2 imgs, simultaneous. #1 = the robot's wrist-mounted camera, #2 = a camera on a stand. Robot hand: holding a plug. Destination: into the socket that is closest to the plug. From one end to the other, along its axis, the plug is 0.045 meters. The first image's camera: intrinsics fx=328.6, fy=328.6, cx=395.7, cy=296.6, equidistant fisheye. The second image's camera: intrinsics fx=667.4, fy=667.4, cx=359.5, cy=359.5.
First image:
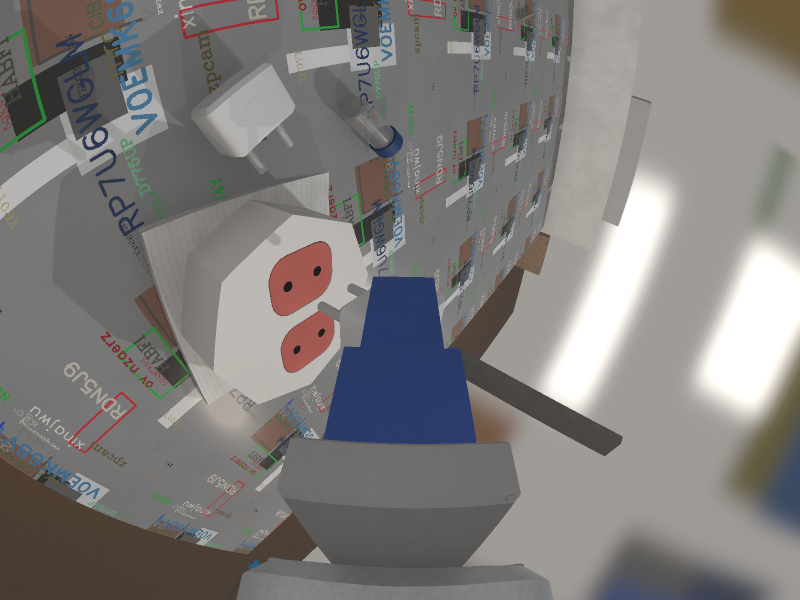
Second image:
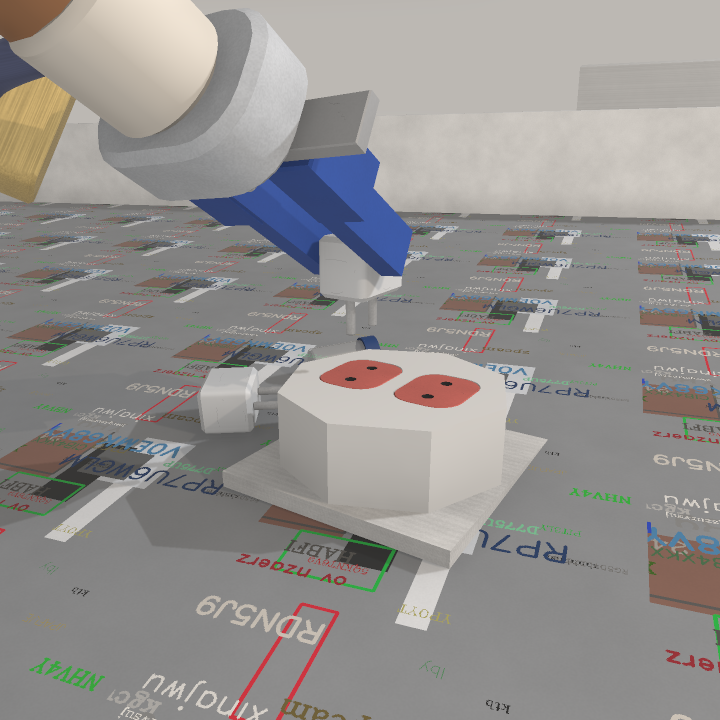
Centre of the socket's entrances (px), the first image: [303, 278]
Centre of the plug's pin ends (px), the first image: [335, 295]
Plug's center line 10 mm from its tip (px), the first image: [352, 304]
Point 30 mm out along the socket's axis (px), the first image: [348, 302]
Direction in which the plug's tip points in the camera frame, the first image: [-0.82, -0.38, 0.44]
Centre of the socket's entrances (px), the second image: [361, 373]
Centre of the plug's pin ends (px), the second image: [361, 329]
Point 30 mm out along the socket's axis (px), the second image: [361, 313]
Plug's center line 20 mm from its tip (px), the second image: [361, 288]
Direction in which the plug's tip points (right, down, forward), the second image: [0.00, 0.95, 0.31]
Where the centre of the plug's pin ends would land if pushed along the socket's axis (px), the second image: [361, 373]
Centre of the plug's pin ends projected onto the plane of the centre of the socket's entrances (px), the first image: [303, 278]
